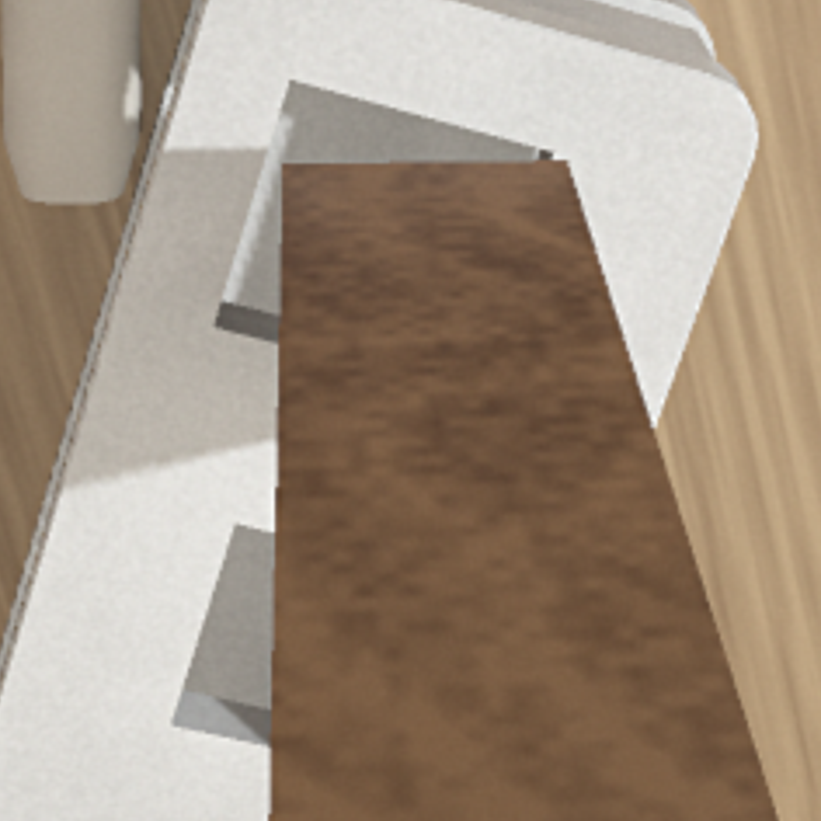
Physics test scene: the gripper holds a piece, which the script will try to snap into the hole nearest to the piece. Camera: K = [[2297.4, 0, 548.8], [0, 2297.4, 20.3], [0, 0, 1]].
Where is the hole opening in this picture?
x=383, y=240
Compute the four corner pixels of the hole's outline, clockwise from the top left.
x=289, y=79, x=554, y=152, x=471, y=392, x=213, y=327
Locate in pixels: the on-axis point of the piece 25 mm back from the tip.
x=439, y=408
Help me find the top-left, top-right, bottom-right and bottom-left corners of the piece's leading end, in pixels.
x=292, y=169, x=557, y=166, x=550, y=405, x=294, y=411
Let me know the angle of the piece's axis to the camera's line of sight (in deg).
24°
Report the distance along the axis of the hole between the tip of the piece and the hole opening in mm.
8.7 mm
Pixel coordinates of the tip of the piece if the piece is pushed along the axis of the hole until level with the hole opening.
x=419, y=254
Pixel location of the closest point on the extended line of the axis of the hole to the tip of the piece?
x=386, y=275
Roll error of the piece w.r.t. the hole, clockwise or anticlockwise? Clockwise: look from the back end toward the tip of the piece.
anticlockwise
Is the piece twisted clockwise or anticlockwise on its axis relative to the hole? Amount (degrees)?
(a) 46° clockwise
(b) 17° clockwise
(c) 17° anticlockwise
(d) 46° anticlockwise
c
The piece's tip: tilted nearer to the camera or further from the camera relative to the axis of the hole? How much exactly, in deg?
0°
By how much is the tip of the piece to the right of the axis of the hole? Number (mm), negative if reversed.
3.4
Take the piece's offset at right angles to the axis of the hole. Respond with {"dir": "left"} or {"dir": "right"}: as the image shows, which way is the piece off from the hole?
{"dir": "right"}
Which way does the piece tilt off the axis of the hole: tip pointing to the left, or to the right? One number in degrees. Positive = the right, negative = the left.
0
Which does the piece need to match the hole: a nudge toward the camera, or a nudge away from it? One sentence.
It needs a nudge toward the camera.
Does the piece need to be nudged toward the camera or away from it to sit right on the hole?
Toward it
